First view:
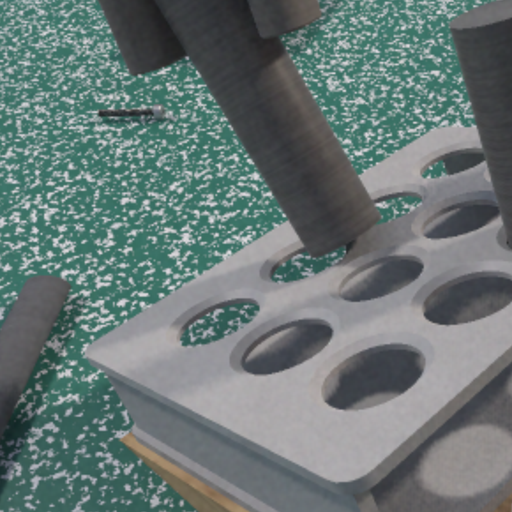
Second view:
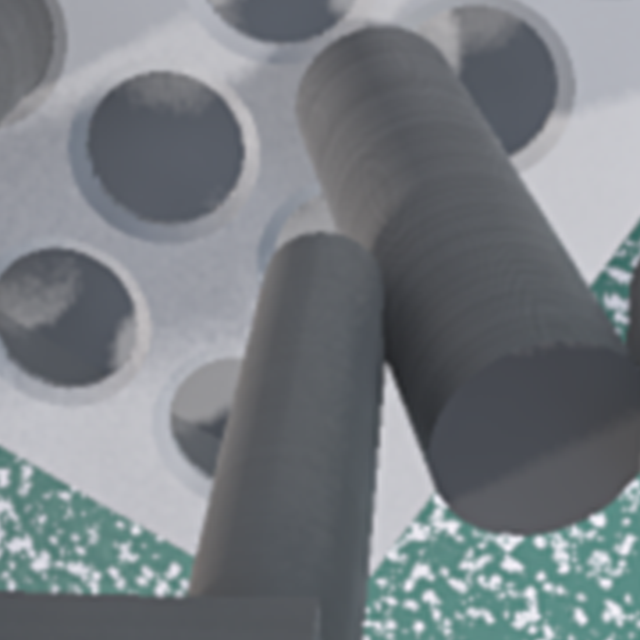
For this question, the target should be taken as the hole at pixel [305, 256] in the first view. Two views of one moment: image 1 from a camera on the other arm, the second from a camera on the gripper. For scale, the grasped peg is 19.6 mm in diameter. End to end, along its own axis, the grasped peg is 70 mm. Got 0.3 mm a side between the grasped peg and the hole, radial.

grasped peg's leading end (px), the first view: (346, 236)
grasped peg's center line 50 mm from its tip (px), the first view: (232, 43)
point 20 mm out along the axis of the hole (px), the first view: (275, 182)
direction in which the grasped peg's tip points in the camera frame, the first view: [0.48, 0.83, 0.30]
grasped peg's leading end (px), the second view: (377, 103)
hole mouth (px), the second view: (475, 89)
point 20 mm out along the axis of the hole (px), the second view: (476, 139)
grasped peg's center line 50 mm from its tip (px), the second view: (484, 318)
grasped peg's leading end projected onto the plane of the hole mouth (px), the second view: (378, 96)
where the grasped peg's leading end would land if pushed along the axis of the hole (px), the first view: (350, 246)
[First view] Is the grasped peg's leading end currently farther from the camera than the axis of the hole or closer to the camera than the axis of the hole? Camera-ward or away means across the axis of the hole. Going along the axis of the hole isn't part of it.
closer
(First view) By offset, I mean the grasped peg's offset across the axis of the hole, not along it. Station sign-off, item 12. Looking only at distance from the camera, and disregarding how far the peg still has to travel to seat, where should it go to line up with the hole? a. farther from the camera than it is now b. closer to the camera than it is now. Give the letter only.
a
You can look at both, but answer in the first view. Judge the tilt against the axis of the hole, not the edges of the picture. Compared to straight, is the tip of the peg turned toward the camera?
Yes
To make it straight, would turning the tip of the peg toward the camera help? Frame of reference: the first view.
No
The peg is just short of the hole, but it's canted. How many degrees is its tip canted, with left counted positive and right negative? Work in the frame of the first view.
-9°
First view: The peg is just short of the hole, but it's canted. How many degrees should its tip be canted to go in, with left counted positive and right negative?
+9°
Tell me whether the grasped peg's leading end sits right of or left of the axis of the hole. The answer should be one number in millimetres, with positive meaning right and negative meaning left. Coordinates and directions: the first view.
11
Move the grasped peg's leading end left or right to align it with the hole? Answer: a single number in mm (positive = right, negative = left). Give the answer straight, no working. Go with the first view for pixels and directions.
-11
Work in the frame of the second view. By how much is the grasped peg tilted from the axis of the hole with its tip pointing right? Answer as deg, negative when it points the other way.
-15
